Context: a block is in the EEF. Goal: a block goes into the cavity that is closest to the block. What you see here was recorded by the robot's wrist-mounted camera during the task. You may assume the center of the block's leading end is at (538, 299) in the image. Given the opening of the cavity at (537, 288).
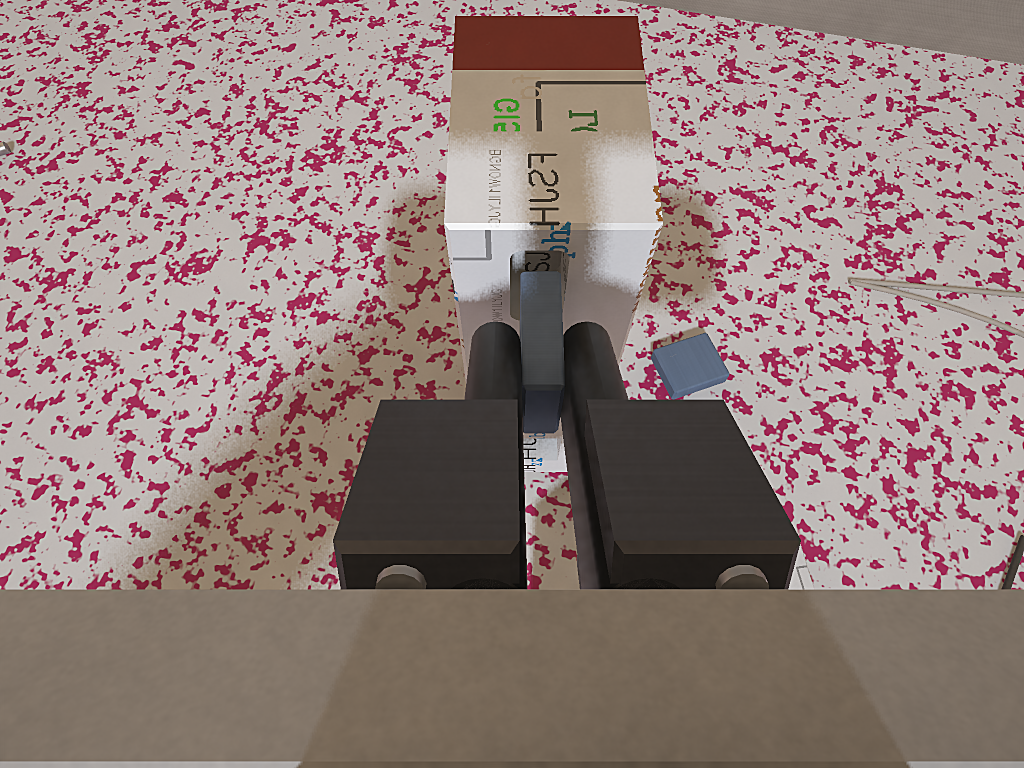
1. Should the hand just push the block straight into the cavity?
Yes. It's lined up and straight, so guide it straight in.
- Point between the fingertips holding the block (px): (540, 372)
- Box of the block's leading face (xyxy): [523, 270, 556, 325]
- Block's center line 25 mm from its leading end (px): (541, 404)
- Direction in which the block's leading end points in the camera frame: [0.00, -0.90, 0.44]
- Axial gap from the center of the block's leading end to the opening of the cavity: 0.0022 m
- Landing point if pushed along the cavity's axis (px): (538, 291)
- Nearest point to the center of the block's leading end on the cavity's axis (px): (538, 297)
